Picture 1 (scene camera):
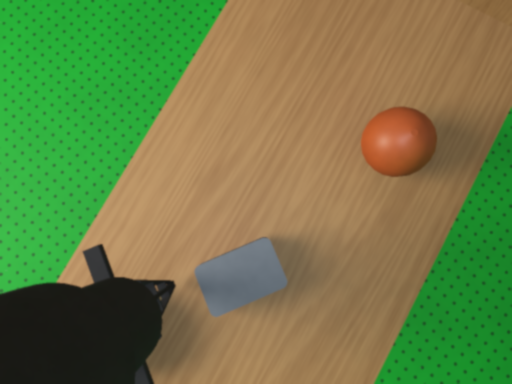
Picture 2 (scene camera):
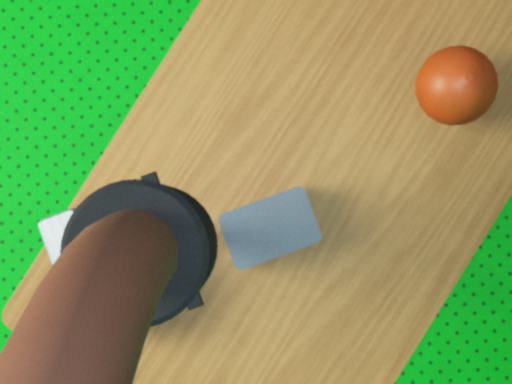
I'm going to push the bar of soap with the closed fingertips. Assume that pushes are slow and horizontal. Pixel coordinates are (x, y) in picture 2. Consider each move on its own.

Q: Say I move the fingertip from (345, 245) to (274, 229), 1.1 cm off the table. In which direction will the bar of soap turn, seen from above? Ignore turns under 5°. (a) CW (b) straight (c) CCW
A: b

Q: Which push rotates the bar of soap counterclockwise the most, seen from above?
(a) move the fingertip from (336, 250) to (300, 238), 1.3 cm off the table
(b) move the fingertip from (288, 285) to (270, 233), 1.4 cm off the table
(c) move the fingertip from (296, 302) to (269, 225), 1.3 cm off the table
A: (a)

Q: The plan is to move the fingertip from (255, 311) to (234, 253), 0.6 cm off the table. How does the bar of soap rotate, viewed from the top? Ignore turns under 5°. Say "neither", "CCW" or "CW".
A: CW

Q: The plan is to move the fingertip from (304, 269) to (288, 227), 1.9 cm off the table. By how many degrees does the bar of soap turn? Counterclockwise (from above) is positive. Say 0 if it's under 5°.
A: 20

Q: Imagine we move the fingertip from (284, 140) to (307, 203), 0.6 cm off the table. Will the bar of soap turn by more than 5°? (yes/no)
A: yes

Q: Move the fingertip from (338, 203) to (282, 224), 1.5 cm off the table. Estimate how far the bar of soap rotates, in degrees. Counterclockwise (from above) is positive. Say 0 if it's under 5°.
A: 0

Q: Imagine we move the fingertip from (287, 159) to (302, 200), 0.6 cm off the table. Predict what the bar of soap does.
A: It slides, and turns clockwise by about 15° (seen from above).

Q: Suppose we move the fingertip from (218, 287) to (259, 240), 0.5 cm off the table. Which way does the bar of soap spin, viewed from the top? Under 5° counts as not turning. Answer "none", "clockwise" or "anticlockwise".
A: none

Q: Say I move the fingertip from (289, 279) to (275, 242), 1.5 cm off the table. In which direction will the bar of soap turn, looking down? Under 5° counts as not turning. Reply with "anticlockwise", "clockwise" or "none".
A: none

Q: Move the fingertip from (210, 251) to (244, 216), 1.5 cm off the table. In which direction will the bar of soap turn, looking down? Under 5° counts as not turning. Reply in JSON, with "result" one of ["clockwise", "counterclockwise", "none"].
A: {"result": "clockwise"}
